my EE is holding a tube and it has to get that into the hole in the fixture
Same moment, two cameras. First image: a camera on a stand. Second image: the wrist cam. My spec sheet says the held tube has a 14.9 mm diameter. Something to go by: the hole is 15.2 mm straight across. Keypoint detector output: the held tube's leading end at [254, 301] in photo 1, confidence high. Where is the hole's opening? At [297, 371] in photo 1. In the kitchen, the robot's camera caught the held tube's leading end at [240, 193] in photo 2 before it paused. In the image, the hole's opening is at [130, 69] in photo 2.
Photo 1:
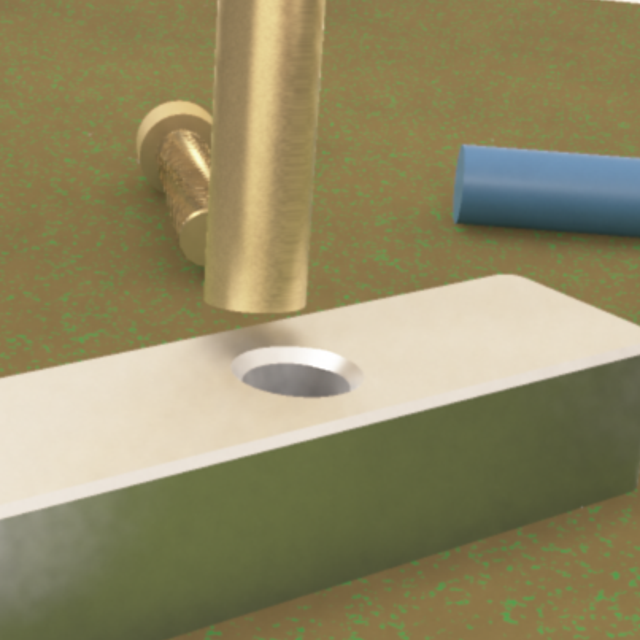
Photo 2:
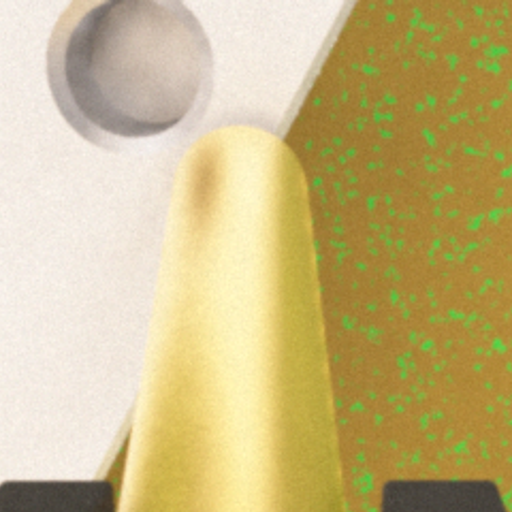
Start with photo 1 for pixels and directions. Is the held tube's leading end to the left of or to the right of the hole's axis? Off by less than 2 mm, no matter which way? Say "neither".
Left
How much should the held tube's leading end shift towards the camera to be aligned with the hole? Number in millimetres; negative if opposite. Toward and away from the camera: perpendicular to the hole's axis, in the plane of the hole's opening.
+16.3
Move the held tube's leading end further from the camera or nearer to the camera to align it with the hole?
Nearer
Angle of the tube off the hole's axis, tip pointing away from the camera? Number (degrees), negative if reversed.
-8
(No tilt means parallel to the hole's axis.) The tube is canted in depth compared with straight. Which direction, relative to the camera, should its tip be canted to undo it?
Away from the camera
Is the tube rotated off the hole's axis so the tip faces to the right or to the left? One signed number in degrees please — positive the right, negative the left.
+1
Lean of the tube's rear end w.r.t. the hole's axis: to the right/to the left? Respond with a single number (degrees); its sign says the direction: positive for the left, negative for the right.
+1
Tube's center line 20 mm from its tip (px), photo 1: [262, 164]
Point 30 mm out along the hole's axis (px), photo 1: [316, 161]
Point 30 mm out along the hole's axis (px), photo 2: [85, 89]
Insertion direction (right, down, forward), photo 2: [-0.02, -0.34, 0.94]
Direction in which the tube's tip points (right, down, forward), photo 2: [-0.08, -0.45, 0.89]
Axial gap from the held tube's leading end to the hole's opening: 3.8 mm
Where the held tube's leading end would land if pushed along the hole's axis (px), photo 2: [243, 189]
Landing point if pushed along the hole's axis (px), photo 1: [252, 326]
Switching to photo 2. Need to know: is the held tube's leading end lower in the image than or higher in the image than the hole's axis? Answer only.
Lower
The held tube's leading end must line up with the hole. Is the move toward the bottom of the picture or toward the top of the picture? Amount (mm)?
13.0 mm up
